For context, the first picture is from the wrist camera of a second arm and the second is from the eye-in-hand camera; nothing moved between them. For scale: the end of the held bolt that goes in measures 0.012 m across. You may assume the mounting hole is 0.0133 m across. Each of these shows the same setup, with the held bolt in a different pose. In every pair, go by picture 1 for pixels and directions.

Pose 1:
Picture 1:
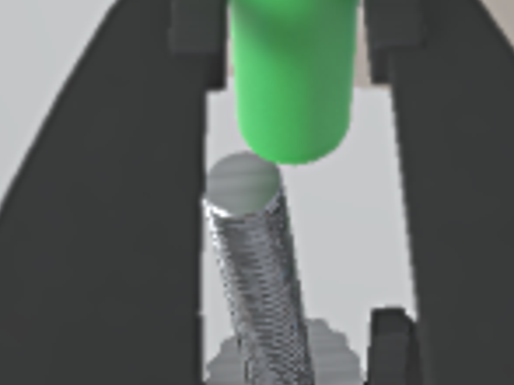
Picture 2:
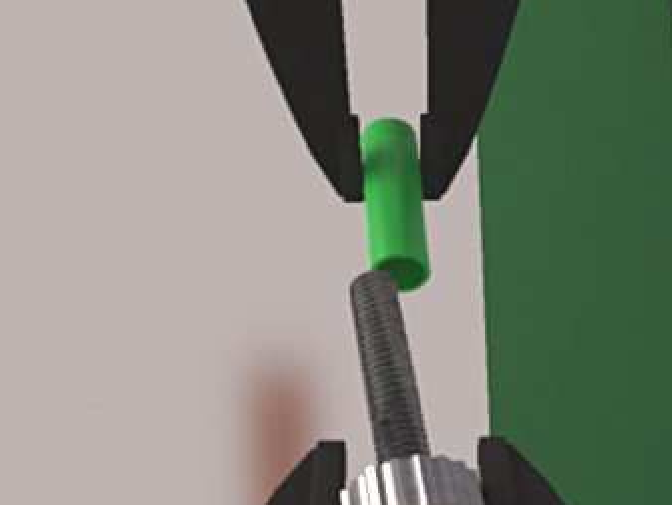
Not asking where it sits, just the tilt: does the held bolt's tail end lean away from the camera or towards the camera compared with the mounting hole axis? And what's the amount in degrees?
Towards, 9°
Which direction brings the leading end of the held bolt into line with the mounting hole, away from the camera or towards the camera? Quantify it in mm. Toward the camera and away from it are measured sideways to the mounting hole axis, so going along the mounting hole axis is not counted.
Away, 6 mm
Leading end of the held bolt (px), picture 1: (242, 182)
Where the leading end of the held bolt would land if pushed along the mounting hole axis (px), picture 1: (240, 154)

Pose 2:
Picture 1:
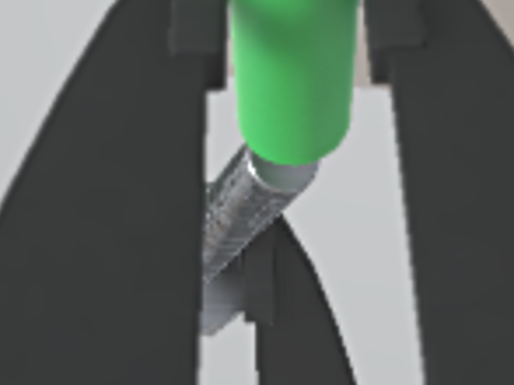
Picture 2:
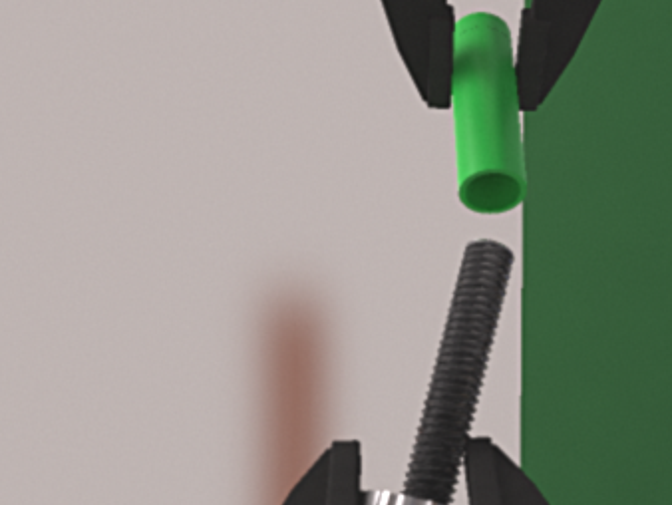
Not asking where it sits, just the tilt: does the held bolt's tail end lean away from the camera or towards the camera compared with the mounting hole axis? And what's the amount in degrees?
Away, 10°
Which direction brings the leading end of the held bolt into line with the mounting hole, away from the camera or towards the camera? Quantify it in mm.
Towards, 1 mm
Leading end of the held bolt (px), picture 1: (284, 155)
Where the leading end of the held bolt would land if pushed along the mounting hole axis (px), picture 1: (283, 104)

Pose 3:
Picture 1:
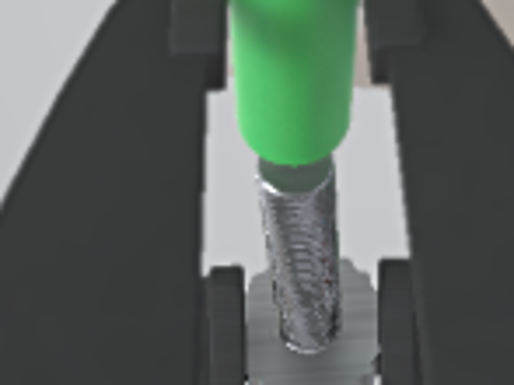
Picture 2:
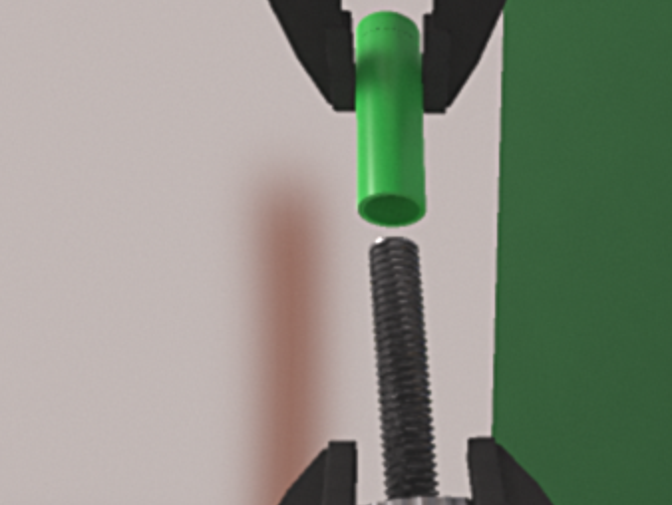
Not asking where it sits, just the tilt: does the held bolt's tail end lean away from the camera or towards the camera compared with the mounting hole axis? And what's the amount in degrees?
Towards, 1°
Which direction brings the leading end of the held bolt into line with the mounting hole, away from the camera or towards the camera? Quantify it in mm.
Away, 2 mm
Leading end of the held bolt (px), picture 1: (295, 161)
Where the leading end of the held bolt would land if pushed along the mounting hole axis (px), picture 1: (295, 125)

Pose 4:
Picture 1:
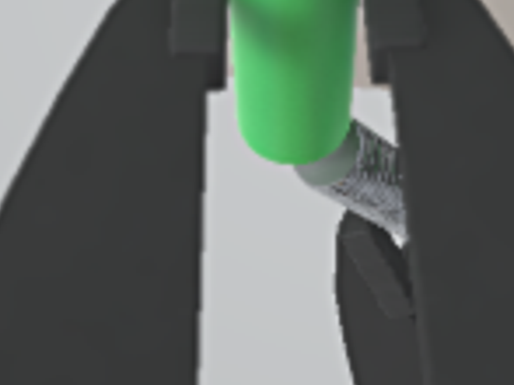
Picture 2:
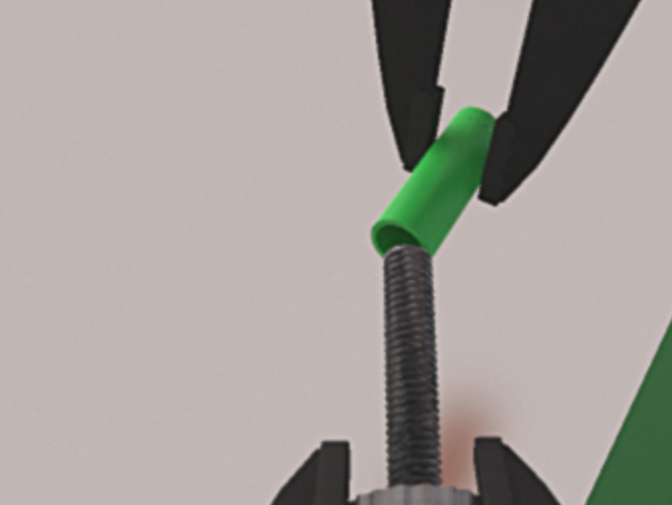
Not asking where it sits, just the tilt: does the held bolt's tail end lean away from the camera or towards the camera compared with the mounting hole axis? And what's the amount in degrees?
Away, 11°
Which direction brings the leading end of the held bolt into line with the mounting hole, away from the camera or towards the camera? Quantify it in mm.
Away, 3 mm
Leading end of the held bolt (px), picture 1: (325, 148)
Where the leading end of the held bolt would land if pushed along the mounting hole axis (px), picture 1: (326, 131)
